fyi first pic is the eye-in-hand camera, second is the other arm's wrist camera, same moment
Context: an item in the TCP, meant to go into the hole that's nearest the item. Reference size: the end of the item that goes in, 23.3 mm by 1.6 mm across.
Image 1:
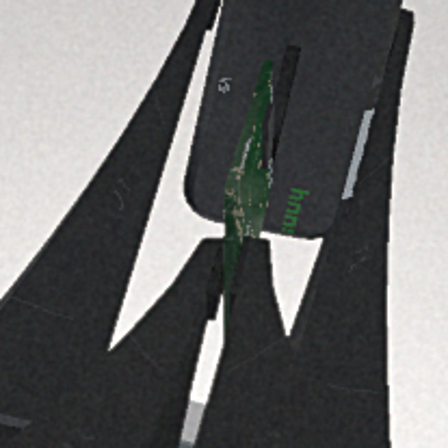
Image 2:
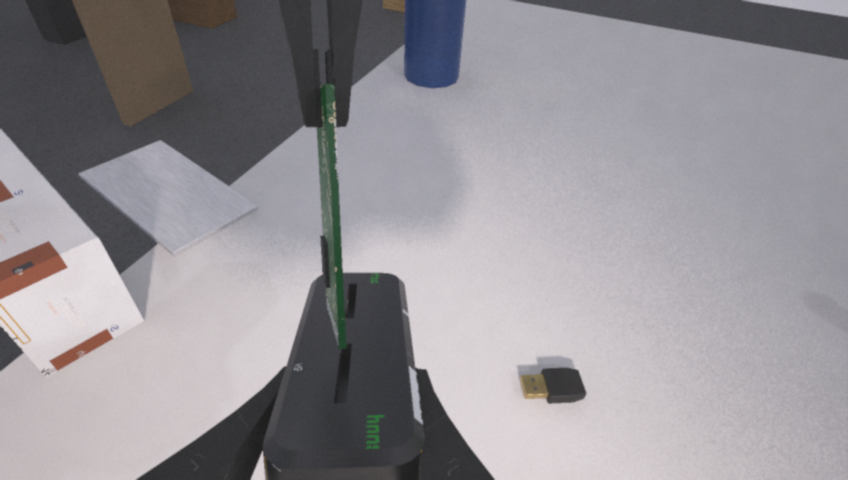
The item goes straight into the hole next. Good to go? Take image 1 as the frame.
No. Swing the item's back end 4° away from the camera, pivoting on its tip. Roll it 12° clockwise, as seen from its back end. Move the item 1.7 mm right and 1.3 mm away from the camera. Then guide it straight in.
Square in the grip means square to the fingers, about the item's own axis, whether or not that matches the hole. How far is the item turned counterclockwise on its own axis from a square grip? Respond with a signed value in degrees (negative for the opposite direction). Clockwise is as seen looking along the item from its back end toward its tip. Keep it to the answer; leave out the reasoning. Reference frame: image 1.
0
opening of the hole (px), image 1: [279, 105]
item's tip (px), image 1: [267, 123]
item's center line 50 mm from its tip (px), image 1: [233, 257]
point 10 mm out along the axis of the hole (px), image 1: [276, 127]
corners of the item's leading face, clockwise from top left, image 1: [264, 60], [273, 60], [271, 184], [262, 184]
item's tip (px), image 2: [335, 326]
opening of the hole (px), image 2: [343, 370]
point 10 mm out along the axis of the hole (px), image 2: [343, 334]
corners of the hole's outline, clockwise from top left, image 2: [341, 343], [352, 343], [346, 403], [333, 403]
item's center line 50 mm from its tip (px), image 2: [324, 108]
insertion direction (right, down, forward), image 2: [-0.05, 0.94, 0.33]
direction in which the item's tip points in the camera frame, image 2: [0.00, 0.96, 0.28]
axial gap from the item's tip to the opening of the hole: 11.5 mm
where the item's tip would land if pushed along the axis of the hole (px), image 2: [336, 367]
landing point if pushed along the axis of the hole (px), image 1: [271, 97]
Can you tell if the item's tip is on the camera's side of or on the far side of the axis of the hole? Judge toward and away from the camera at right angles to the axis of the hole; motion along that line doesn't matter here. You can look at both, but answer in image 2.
far side
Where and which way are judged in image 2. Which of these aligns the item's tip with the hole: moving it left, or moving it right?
right
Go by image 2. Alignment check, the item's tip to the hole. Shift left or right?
right
